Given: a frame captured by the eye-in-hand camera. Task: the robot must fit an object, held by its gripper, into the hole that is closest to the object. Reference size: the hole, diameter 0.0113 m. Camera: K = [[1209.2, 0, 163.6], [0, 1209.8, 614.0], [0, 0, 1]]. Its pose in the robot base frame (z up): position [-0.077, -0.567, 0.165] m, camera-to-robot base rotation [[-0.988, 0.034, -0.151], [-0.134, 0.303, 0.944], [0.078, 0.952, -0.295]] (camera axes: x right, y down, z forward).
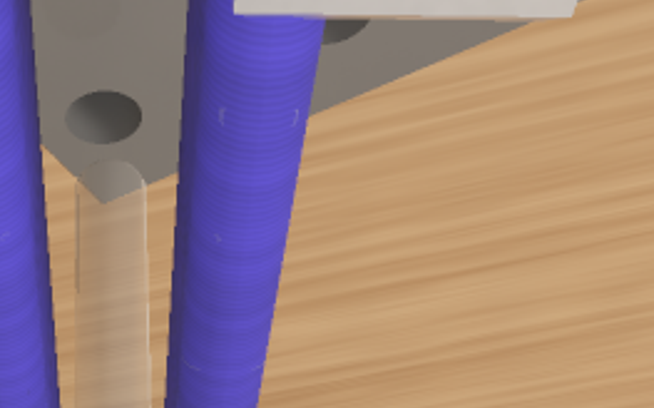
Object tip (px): [110, 183]
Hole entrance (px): [103, 118]
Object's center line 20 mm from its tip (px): [111, 297]
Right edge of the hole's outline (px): [142, 115]
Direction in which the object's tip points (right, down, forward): [-0.02, -0.90, 0.43]
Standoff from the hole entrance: 14.8 mm
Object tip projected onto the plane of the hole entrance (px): [104, 94]
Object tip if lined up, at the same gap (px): [110, 204]
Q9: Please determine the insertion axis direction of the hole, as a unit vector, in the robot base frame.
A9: [0.00, 0.00, -1.00]
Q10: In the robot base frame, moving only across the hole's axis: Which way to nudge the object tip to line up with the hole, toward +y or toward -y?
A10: +y
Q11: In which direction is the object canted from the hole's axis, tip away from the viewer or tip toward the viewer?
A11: Away
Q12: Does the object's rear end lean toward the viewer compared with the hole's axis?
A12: Yes
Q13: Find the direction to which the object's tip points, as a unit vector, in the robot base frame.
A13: [-0.07, 0.14, -0.99]
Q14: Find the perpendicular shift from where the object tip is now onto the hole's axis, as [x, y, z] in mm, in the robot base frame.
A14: [-0.4, 4.8, 0.0]
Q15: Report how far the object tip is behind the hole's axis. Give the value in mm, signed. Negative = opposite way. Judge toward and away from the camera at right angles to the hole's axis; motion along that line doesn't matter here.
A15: -4.8
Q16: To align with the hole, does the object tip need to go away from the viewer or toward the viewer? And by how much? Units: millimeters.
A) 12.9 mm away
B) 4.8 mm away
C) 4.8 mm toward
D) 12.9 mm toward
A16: B
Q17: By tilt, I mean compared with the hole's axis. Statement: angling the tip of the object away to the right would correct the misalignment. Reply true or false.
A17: false
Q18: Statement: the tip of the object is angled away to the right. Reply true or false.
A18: true
